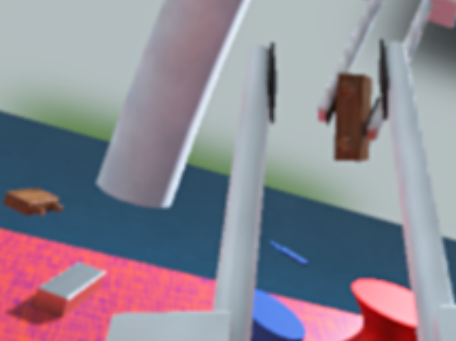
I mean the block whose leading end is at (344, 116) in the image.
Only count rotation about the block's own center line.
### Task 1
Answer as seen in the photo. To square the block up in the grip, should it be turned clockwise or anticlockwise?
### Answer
Clockwise
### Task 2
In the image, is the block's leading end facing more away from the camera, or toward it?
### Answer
Toward
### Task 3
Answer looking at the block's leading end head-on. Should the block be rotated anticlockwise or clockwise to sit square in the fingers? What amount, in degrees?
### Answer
18 degrees clockwise
